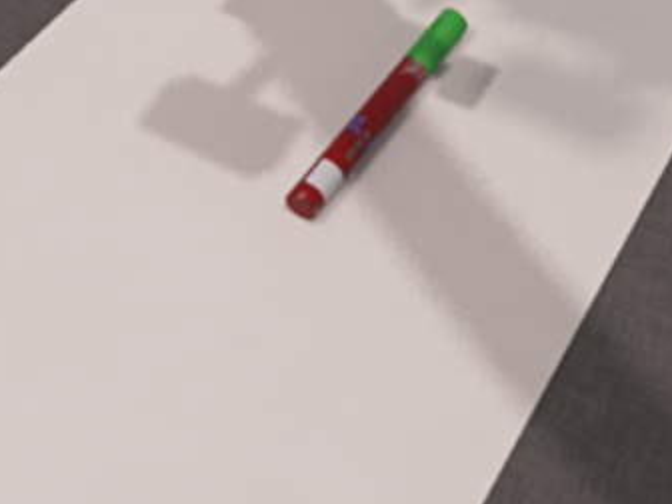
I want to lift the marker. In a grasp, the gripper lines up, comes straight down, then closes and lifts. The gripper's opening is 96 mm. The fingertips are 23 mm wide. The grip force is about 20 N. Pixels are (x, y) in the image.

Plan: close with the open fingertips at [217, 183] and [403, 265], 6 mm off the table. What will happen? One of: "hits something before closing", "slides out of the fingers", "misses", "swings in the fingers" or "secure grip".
secure grip
